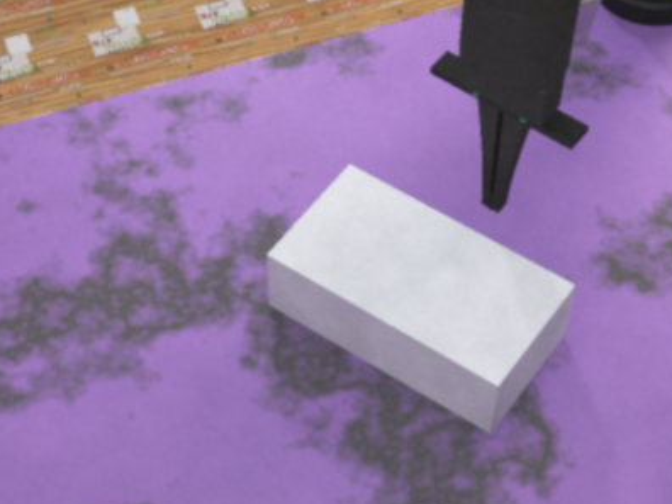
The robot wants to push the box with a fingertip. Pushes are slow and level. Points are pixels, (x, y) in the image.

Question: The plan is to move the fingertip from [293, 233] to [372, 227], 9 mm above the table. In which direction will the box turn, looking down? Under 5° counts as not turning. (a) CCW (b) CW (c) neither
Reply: b
